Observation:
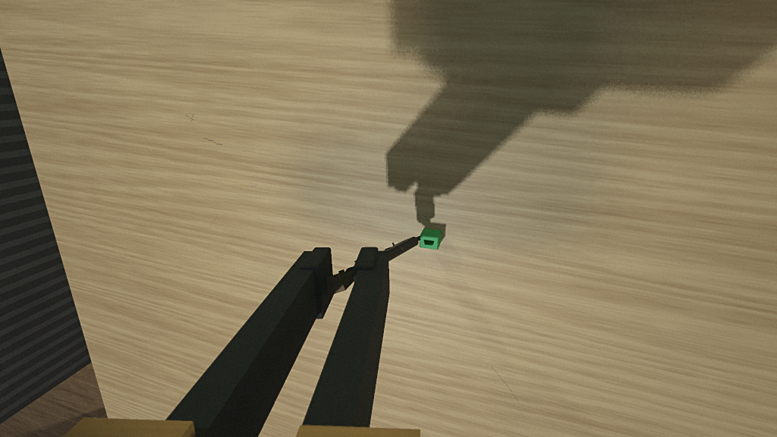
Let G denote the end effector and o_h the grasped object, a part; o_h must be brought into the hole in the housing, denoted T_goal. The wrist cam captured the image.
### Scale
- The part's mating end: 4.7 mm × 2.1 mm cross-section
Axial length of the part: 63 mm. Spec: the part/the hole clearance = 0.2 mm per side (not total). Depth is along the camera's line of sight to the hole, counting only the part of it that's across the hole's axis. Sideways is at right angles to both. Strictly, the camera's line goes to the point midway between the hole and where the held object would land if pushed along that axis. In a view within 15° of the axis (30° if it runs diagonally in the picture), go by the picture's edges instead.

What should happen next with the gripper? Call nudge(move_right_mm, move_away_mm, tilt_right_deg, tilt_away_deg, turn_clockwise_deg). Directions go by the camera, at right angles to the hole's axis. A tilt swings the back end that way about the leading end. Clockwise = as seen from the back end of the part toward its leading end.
nudge(6.0, -0.5, 17, -2, 30)
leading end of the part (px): (417, 239)
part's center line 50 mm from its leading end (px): (356, 272)
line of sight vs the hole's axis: 25.7 deg
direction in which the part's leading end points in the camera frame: [0.53, -0.21, 0.82]
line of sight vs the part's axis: 32.3 deg
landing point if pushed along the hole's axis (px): (417, 237)
